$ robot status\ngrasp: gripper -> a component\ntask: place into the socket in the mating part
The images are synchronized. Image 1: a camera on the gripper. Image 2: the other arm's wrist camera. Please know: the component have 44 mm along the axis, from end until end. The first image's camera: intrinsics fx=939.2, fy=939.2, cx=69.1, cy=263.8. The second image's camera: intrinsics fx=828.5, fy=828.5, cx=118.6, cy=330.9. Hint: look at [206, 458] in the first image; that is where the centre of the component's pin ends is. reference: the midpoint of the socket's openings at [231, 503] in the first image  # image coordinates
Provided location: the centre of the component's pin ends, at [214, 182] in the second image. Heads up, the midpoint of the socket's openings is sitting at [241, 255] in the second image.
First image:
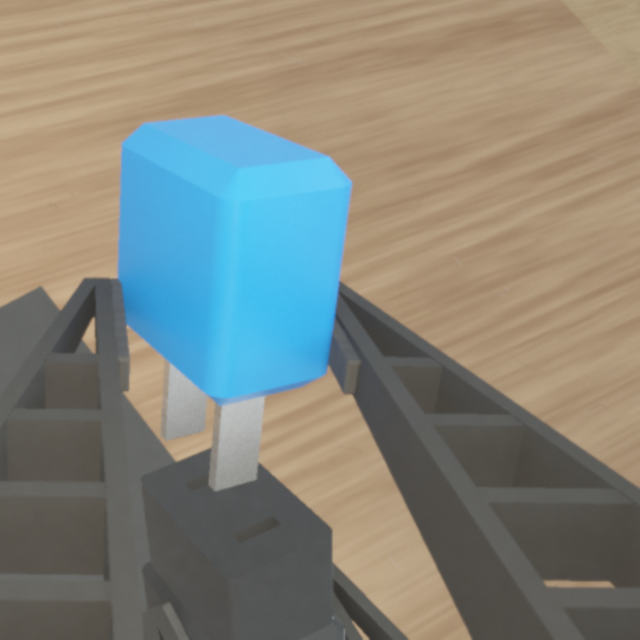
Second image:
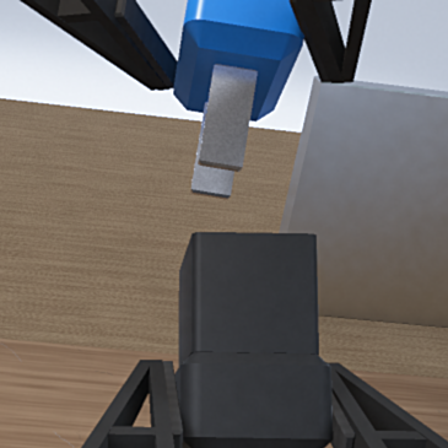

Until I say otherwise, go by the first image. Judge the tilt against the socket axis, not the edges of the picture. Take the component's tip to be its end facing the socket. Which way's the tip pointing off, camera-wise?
Toward the camera.

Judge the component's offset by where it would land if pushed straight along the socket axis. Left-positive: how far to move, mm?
-2.9 mm
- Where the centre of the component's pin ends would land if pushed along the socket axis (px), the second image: [214, 252]

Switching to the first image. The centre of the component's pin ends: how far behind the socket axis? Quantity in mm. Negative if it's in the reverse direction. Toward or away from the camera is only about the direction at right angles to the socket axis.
-3.4

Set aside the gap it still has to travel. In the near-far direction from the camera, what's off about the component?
It's too near the camera.
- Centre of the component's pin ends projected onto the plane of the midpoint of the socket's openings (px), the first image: [211, 520]
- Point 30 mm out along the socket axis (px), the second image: [240, 68]

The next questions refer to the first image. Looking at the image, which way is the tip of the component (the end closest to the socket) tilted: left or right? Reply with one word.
left

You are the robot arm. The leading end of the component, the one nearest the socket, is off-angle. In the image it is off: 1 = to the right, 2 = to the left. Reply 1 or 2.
2
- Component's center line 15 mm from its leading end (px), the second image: [229, 89]

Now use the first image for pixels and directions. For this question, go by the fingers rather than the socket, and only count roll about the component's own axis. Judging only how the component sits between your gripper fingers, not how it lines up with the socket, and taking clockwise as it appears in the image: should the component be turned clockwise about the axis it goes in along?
Yes

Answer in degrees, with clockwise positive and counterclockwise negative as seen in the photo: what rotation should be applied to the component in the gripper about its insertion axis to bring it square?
+24°
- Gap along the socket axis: 10.8 mm
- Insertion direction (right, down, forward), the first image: [0.13, 0.89, 0.43]
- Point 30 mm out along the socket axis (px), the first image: [217, 321]

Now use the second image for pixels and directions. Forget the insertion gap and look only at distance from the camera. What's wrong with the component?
Too close to the camera.
